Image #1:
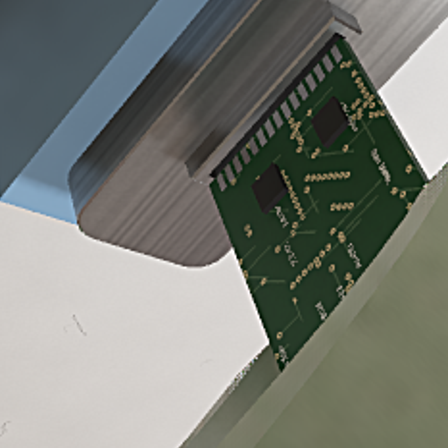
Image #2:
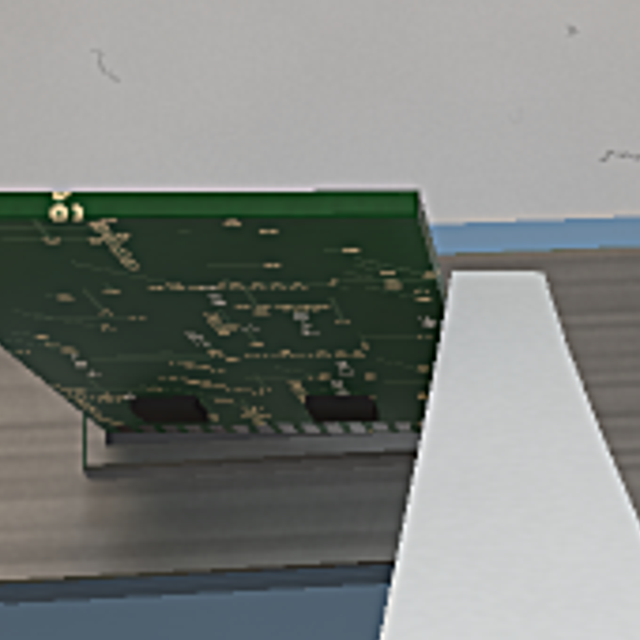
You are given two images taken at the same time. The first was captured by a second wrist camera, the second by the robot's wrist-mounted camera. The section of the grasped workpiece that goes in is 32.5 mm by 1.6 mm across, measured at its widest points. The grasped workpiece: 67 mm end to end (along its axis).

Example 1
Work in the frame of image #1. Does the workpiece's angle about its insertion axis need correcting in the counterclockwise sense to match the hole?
Yes.

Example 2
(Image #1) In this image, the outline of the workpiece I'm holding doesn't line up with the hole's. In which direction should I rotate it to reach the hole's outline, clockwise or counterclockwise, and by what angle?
Counterclockwise, 4°.

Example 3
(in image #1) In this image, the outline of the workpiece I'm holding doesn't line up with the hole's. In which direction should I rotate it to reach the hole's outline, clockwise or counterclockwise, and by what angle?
Counterclockwise, 4°.

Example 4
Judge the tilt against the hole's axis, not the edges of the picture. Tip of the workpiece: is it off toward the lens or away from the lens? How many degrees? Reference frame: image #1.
Away from the lens, 5°

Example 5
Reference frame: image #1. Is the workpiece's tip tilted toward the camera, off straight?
No.

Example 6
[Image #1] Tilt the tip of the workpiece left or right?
Right

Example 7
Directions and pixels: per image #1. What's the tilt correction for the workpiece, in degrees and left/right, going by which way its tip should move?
3° right

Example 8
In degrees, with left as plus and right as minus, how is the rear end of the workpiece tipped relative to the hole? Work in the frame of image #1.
-3°
